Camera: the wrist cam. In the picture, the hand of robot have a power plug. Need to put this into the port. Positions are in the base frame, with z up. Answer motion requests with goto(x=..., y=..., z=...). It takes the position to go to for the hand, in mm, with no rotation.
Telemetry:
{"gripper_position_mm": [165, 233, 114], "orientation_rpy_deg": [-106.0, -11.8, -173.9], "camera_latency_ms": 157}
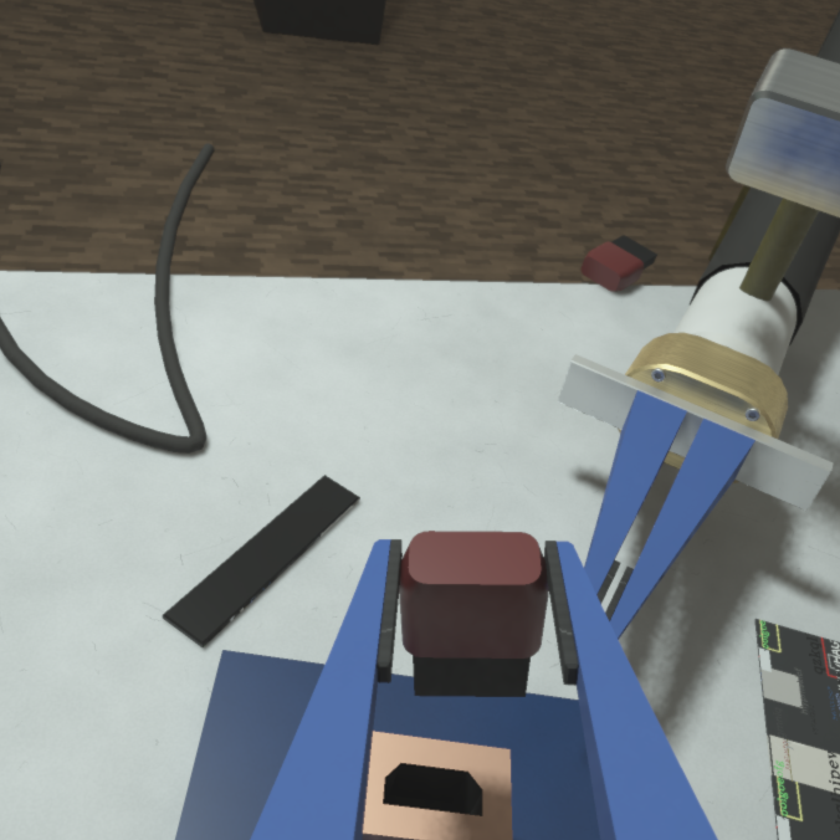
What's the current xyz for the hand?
[165, 233, 114]
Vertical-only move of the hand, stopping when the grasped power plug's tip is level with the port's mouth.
goto(x=165, y=233, z=79)
